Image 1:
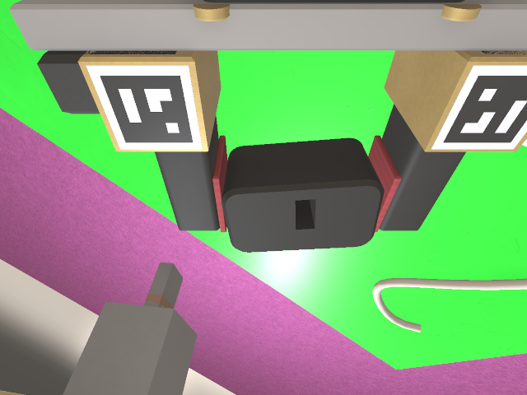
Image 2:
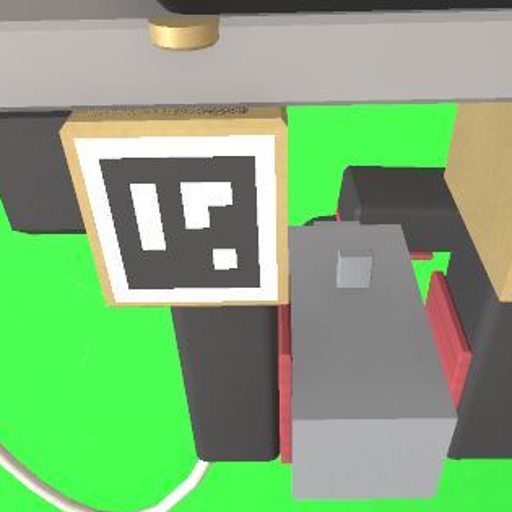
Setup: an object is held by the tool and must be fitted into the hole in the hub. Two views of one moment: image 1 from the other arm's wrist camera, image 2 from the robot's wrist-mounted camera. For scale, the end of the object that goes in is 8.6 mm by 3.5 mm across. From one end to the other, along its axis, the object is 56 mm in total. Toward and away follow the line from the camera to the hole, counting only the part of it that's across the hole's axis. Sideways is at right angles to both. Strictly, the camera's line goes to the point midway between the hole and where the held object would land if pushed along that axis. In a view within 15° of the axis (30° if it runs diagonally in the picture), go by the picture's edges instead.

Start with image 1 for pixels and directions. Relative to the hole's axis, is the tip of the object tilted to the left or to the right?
Right

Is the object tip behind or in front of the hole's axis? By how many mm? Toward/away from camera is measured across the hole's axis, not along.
19 mm behind

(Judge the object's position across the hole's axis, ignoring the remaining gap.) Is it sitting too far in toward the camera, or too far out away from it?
Too far out away from it

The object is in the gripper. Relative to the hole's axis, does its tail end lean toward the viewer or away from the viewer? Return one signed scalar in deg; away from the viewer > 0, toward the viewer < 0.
11
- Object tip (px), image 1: (172, 270)
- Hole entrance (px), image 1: (305, 215)
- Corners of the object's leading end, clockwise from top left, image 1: (160, 262), (173, 263), (182, 277), (171, 276)
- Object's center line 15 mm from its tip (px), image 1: (151, 329)
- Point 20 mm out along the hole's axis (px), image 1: (316, 288)
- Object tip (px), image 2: (335, 229)
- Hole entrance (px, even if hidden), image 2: (368, 328)
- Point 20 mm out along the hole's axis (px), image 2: (391, 393)
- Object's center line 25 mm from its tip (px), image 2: (346, 309)
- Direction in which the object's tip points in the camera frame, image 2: [0.00, -0.71, 0.70]
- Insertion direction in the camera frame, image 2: [-0.16, -0.79, 0.59]
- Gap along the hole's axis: 5 mm
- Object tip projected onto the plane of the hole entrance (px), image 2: (329, 212)
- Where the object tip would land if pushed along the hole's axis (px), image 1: (176, 254)

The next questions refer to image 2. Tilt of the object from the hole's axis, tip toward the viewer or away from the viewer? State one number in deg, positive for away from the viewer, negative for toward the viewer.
11

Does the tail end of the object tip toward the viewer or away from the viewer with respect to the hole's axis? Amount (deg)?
11 degrees toward
